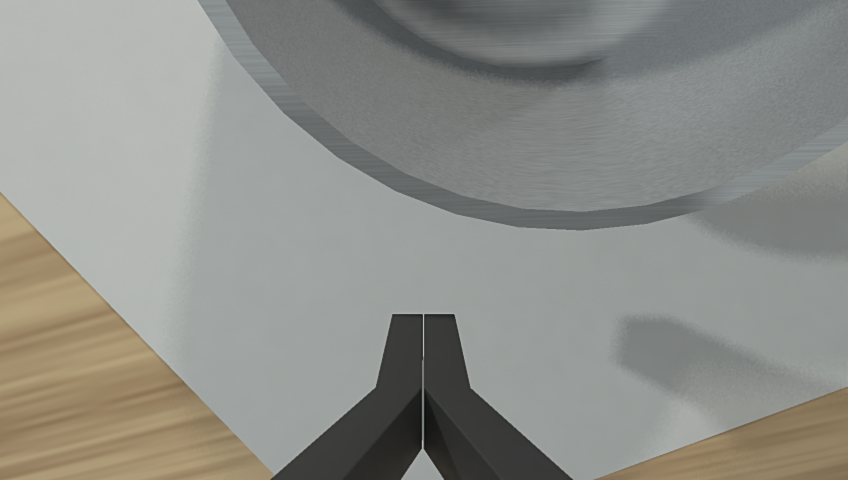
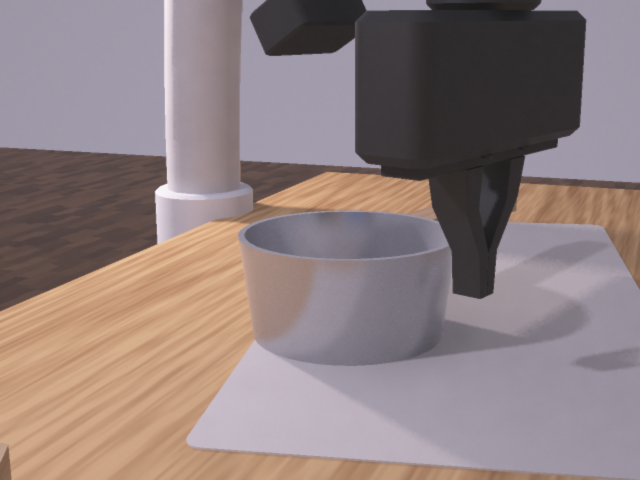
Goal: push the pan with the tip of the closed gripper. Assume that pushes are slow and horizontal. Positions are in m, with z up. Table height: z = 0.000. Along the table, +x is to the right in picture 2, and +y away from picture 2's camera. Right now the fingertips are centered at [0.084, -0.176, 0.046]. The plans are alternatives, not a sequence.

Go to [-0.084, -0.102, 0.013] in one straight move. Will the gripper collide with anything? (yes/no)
yes

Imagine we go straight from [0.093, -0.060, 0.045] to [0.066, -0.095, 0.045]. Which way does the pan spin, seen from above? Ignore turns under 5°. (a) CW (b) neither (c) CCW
a

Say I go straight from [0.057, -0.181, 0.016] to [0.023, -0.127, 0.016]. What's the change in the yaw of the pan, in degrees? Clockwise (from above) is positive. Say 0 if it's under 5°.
9

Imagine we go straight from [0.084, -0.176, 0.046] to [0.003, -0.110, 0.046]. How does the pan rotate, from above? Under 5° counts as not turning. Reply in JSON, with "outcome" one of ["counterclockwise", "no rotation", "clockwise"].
{"outcome": "clockwise"}

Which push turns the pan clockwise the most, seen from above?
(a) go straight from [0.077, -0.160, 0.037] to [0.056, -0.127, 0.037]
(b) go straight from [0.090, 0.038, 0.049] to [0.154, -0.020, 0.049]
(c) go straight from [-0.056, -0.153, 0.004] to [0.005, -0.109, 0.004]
(b)

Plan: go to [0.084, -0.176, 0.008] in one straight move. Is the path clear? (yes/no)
yes

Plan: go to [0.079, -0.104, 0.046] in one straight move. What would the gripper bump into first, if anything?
The pan
